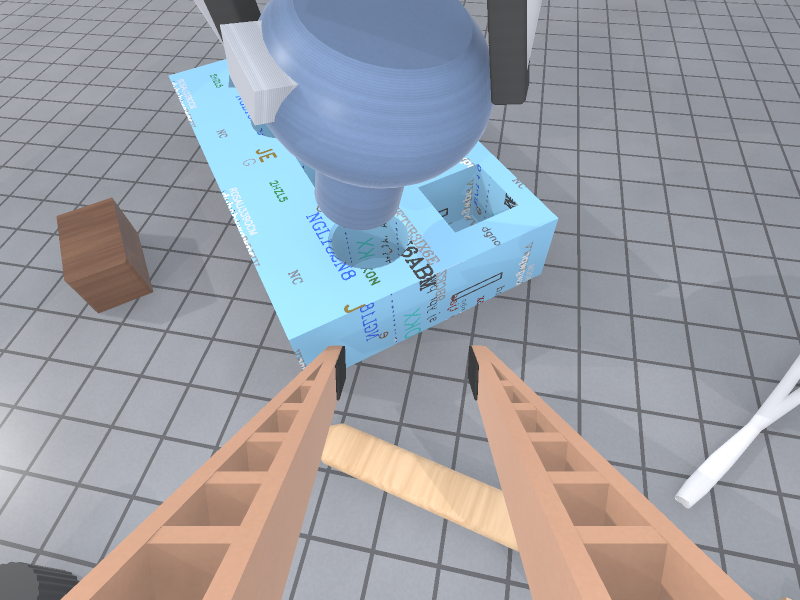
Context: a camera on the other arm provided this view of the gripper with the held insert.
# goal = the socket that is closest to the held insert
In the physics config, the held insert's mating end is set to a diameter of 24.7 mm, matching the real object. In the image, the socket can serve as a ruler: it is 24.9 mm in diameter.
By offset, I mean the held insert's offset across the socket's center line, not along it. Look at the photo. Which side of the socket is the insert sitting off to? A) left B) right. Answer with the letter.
A

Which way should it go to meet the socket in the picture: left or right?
Right

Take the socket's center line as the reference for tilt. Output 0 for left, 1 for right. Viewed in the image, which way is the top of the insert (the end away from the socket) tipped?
1

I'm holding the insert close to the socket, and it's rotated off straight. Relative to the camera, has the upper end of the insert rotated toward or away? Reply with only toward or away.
toward
